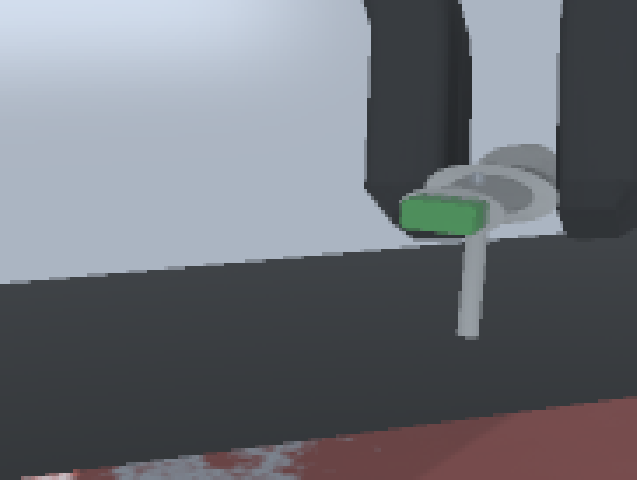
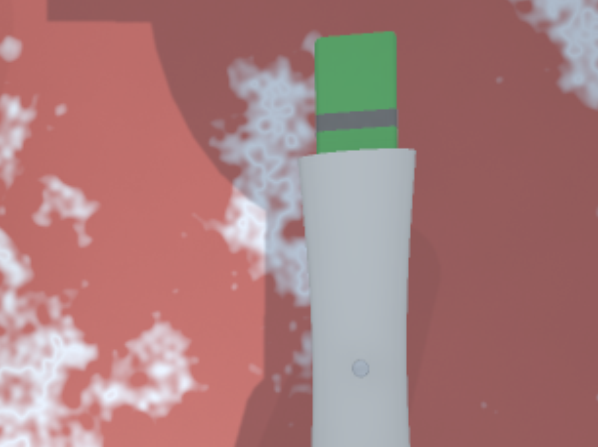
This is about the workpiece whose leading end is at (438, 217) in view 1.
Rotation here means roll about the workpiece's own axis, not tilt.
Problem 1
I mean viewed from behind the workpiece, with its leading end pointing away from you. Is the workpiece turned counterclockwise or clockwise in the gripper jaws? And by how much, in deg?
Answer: counterclockwise, 7°
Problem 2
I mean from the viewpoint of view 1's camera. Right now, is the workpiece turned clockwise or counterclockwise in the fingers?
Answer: clockwise
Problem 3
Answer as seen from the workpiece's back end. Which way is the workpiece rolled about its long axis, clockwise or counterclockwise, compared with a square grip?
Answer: counterclockwise
